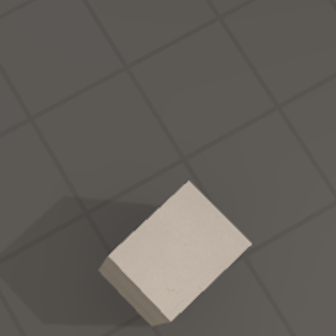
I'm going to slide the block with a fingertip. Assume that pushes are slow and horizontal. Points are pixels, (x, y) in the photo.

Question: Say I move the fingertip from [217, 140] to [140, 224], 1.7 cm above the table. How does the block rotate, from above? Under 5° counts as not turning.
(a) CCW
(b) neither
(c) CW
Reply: a
